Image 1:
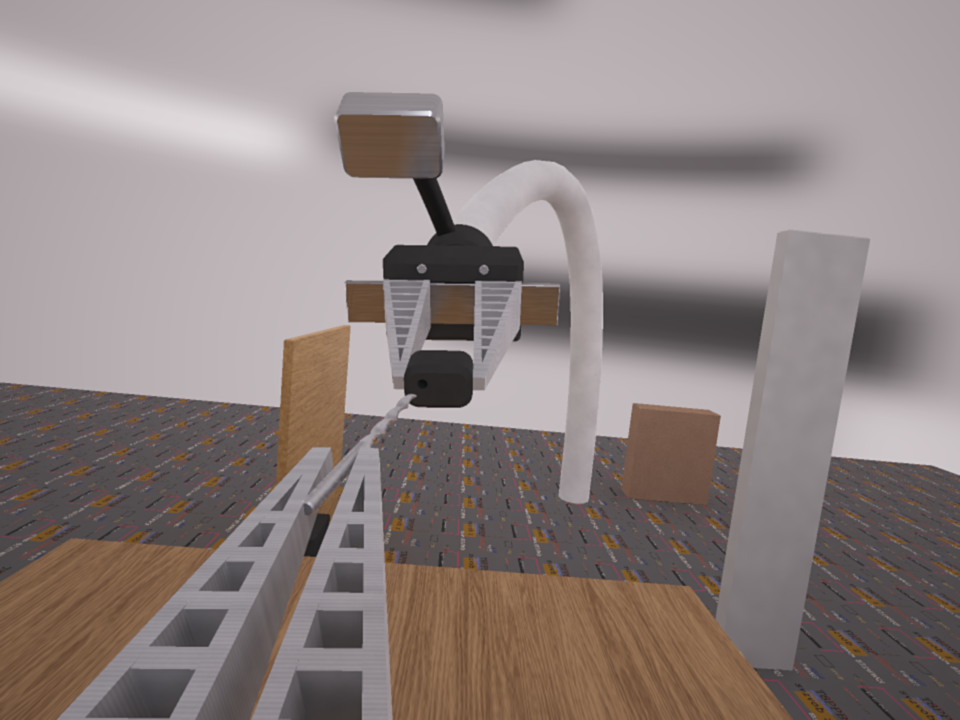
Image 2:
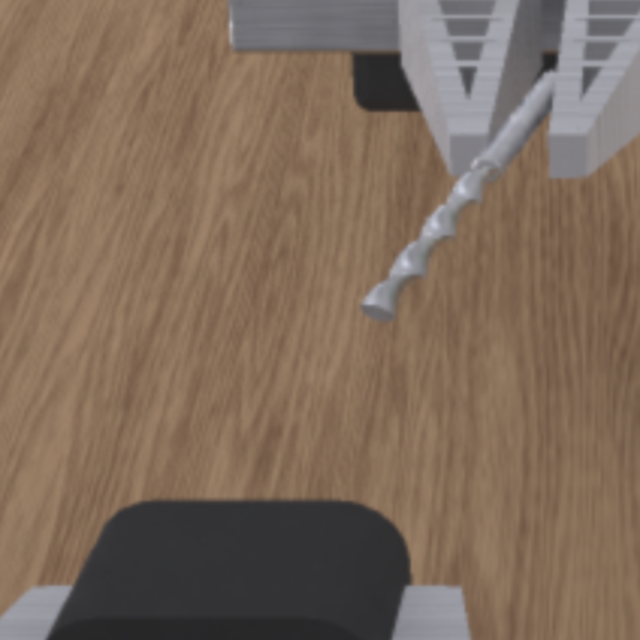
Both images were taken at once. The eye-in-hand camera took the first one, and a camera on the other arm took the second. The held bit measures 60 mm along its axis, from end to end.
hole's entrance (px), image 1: [422, 384]
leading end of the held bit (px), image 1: [411, 396]
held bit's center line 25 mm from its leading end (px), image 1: [377, 432]
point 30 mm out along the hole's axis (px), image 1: [412, 424]
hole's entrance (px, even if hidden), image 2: [329, 551]
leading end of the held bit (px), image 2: [376, 313]
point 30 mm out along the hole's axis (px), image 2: [381, 370]
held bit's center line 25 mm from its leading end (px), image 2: [463, 200]
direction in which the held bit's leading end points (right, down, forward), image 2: [-0.23, 0.48, -0.85]
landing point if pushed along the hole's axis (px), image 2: [327, 468]
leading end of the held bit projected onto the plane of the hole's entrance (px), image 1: [420, 363]

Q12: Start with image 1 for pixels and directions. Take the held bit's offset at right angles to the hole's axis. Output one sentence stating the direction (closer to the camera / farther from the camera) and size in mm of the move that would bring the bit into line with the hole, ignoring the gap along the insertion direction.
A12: Move it 7.5 mm farther from the camera.

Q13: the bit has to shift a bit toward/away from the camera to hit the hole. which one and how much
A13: away, 7.5 mm

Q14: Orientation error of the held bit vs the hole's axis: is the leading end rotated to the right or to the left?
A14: right

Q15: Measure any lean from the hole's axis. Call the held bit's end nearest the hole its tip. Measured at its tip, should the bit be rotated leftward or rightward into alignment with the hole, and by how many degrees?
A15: Leftward, 14°

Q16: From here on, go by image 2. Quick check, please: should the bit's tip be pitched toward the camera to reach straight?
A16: Yes

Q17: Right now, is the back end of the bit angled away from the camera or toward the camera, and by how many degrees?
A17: Toward the camera, 7 degrees

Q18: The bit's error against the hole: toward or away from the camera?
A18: Toward

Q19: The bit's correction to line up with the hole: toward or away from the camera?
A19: Away
